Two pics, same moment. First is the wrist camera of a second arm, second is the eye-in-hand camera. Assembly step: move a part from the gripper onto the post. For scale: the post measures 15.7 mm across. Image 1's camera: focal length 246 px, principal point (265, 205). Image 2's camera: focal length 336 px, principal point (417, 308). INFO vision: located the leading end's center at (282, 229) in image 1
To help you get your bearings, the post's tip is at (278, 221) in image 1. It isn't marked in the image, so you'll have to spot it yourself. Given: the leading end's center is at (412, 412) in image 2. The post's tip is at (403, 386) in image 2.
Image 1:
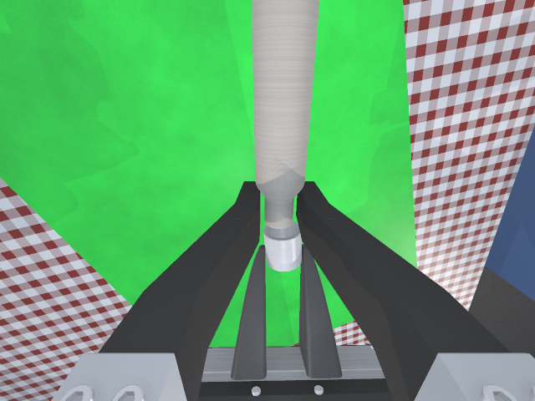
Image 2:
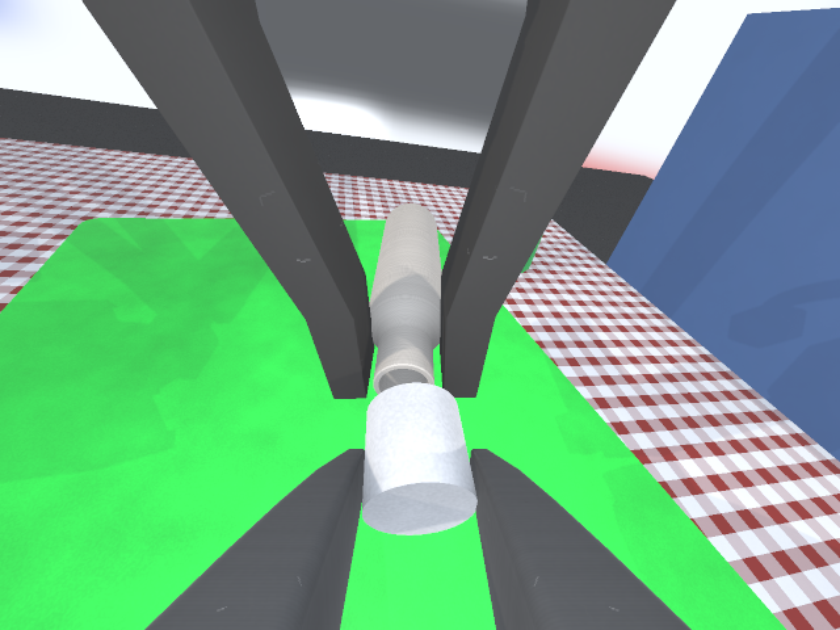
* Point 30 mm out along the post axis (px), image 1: (277, 262)
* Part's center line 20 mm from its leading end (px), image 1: (283, 256)
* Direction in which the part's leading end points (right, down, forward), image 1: [-0.08, -0.88, -0.47]
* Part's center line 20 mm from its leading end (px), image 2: (419, 498)
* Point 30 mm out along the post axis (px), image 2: (397, 514)
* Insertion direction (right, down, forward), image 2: [0.00, -0.60, 0.80]
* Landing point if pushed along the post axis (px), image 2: (413, 391)
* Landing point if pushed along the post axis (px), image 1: (282, 219)
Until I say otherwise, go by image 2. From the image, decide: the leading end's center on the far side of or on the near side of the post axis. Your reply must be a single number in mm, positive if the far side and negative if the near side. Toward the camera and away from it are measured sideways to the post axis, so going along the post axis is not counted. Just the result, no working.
1.8
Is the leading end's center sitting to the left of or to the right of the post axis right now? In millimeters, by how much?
Right, 2.4 mm
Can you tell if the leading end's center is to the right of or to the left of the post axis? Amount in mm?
Right, 2.4 mm
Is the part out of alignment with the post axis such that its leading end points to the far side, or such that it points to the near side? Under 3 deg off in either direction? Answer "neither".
neither
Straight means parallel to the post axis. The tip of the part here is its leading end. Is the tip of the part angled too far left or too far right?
Too far left
